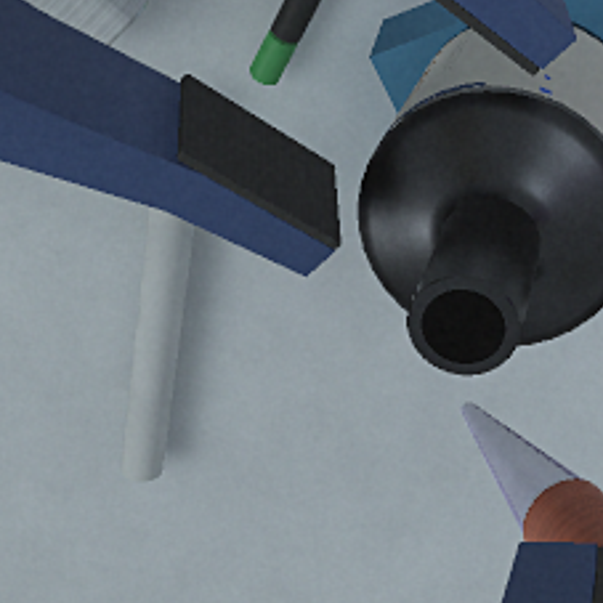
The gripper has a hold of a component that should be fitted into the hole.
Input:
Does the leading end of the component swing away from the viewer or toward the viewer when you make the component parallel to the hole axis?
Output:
Toward

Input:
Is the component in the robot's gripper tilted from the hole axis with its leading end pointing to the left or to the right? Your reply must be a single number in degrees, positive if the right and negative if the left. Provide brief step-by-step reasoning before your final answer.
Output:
Leading end at (467, 408)
30 mm back along its center line: (549, 502)
If it were straight, that would be at (432, 529)
The difference has a component of 104.2 px to the right
At about 7.73 px/mm, that's 104.2 / 7.73 = 13.5 mm
Its rear end leans asin(13.5 / 30) = 27° that way, so its leading end points to the left
Answer: -27

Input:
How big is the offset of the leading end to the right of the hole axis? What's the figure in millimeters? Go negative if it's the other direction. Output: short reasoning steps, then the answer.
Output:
Leading end at (467, 408), hole at (463, 327)
Gap along the axis ≈ 25.8 mm
Pushed straight in, it lands at (491, 328)
Its miss has a component of 26.8 px to the right
Scale that way ≈ 6.03 px/mm
Offset = 26.8 / 6.03 = 4.4 mm
Answer: 4.4

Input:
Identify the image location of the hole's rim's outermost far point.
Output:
(452, 362)

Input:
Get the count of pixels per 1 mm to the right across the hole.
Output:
6.0

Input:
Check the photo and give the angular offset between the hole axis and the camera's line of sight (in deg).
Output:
29
